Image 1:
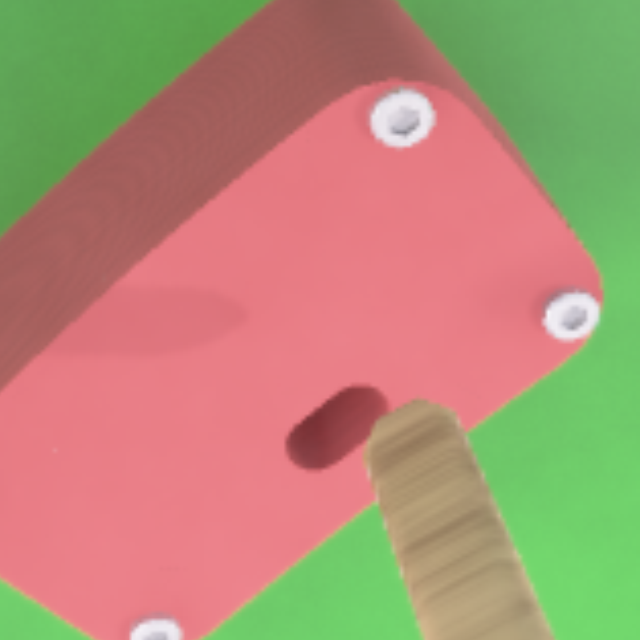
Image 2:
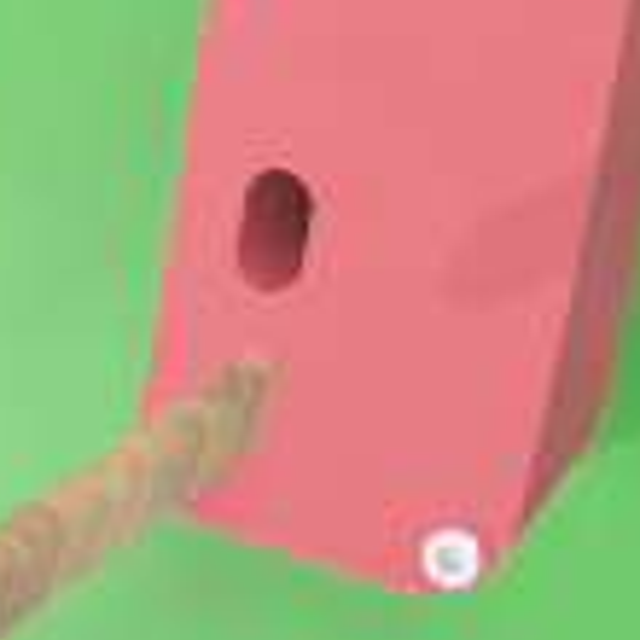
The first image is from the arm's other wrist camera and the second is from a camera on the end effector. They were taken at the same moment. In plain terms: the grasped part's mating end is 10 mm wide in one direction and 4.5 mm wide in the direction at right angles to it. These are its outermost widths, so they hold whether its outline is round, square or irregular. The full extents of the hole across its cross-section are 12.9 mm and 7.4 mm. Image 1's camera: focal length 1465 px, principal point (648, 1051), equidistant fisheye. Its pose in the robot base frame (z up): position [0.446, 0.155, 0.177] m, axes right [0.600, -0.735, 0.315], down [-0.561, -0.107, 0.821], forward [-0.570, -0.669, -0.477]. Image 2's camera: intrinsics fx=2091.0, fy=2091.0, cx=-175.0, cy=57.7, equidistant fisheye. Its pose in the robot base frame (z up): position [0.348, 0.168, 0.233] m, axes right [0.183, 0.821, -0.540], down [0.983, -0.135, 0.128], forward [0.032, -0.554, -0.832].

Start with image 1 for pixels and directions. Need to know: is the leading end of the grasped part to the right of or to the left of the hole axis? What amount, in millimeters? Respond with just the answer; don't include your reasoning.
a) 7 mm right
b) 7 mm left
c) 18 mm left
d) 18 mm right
a
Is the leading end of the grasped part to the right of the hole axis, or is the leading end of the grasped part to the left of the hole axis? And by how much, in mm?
7 mm right
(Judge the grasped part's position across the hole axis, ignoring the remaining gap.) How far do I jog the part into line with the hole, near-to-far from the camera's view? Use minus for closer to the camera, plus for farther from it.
+10 mm
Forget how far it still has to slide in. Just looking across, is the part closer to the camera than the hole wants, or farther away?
closer
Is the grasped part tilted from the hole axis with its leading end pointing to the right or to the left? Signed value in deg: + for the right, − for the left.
0
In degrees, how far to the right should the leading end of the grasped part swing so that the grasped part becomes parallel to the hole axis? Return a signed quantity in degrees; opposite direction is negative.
0
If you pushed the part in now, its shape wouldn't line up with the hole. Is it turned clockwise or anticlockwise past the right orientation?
It's turned clockwise past it.
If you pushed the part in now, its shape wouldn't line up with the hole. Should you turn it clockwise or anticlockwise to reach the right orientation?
Turn it anticlockwise.
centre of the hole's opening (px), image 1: (337, 428)
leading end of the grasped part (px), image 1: (402, 418)
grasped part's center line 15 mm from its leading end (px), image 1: (436, 505)
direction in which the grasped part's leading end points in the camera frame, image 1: [-0.32, -0.82, 0.48]
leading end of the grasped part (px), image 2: (258, 389)
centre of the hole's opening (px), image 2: (273, 231)
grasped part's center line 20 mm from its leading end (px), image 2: (173, 453)
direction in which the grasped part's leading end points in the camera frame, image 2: [0.54, -0.13, 0.83]
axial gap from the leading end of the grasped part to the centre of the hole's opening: 17 mm
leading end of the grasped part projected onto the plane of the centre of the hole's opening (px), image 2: (319, 343)
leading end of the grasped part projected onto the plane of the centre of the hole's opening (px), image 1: (370, 334)
